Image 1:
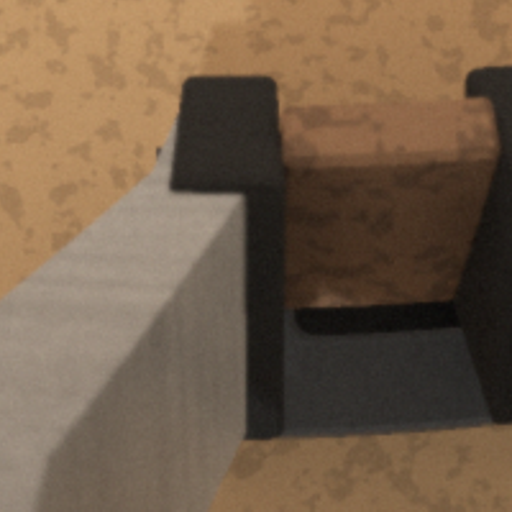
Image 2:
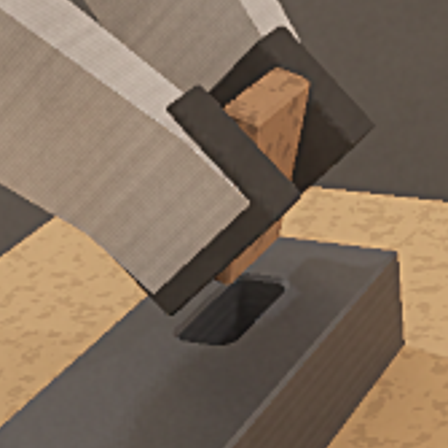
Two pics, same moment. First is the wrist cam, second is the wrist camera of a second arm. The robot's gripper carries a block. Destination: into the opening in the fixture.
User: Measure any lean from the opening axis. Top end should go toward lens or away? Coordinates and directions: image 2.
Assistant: away
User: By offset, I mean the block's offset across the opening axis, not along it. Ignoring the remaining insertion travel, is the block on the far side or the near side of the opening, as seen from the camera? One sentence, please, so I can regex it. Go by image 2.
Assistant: It is on the far side.
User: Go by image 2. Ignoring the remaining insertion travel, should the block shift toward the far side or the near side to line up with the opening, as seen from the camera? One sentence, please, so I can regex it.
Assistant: It should shift toward the near side.
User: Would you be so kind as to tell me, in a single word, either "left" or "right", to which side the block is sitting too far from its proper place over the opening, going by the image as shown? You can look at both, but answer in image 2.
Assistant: right
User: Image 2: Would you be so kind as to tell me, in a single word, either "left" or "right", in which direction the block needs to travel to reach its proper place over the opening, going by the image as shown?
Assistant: left
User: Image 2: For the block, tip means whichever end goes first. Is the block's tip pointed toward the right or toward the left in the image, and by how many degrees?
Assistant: Toward the left, 14°
